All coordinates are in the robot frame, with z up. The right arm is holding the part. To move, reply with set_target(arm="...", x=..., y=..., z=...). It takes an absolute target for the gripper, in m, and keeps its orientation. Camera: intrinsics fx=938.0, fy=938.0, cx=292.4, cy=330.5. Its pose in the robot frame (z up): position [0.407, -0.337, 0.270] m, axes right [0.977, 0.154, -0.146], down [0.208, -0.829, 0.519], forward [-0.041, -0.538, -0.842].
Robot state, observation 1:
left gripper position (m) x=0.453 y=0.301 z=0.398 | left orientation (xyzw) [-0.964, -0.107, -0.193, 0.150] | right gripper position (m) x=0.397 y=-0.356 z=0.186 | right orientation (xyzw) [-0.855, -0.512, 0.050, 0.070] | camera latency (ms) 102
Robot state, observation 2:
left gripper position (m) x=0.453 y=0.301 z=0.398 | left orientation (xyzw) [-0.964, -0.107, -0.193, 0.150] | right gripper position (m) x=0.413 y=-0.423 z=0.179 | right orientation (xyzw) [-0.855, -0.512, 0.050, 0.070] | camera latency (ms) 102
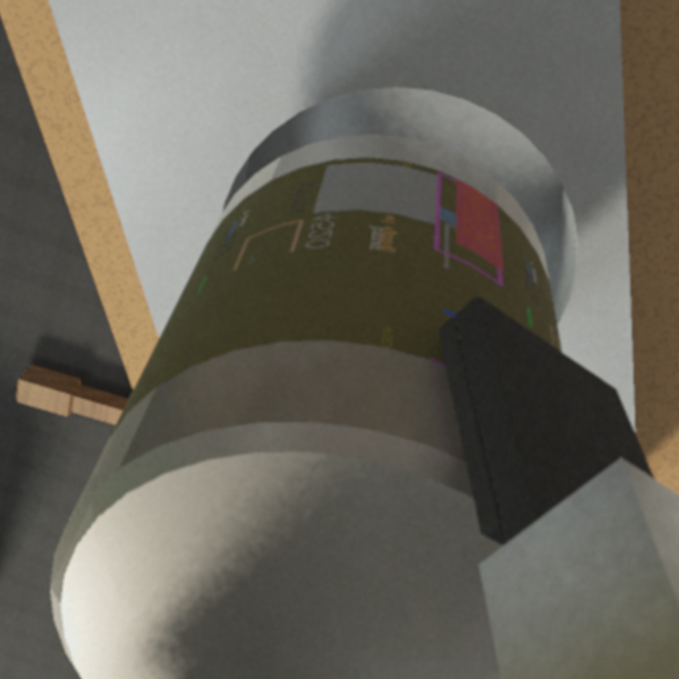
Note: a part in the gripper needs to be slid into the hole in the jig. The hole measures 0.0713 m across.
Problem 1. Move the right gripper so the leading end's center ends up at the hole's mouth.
set_target(arm="right", x=0.416, y=-0.425, z=0.162)
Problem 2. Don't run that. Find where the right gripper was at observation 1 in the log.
x=0.397 y=-0.356 z=0.186
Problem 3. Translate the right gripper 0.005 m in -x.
set_target(arm="right", x=0.408, y=-0.423, z=0.179)
